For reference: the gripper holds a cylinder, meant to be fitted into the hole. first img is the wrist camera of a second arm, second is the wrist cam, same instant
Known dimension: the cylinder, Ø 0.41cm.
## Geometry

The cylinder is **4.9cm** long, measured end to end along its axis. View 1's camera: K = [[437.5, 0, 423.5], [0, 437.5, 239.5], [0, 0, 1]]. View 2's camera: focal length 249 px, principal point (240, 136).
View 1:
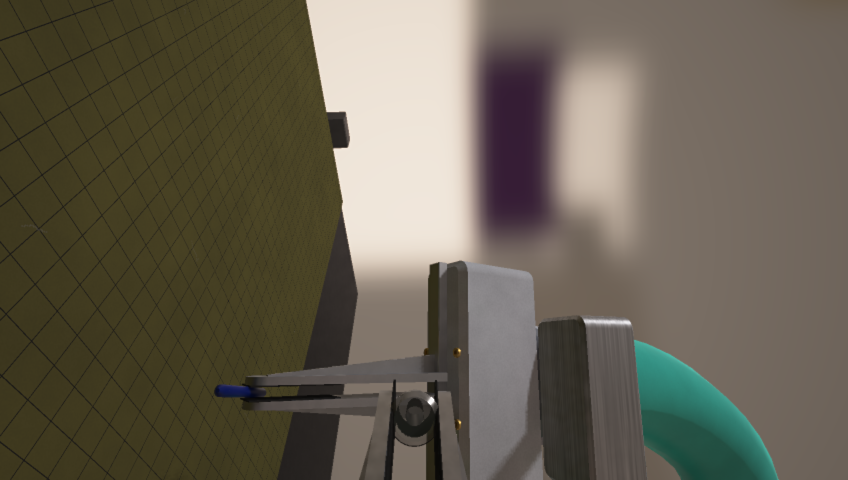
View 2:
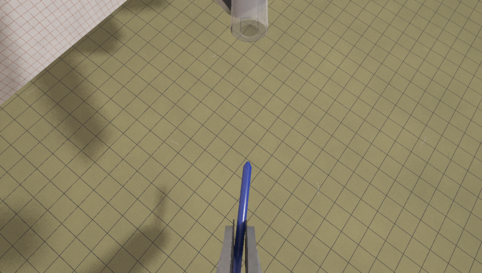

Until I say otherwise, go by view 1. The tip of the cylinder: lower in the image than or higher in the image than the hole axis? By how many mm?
Higher, 3 mm
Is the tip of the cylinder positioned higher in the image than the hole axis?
Yes
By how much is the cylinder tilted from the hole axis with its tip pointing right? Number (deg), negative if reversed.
+2
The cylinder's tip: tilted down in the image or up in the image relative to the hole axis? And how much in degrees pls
Up, 5°
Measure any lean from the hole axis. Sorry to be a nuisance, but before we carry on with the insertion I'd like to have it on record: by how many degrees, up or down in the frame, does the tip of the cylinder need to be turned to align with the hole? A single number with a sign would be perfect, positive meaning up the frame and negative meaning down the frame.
-5°
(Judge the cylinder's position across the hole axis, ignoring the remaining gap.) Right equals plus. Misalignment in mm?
-66 mm
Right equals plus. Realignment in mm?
66 mm
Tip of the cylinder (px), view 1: (217, 390)
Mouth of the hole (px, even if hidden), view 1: (414, 406)
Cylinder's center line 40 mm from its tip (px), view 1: (254, 392)
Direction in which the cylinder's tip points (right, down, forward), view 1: [0.05, -0.34, -0.94]
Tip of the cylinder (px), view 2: (248, 161)
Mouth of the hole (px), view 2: (249, 31)
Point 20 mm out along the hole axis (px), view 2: (248, 108)
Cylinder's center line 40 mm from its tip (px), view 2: (238, 251)
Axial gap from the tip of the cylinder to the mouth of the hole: 21 mm
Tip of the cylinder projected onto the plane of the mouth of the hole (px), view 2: (248, 119)
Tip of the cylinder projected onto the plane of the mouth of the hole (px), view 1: (184, 396)
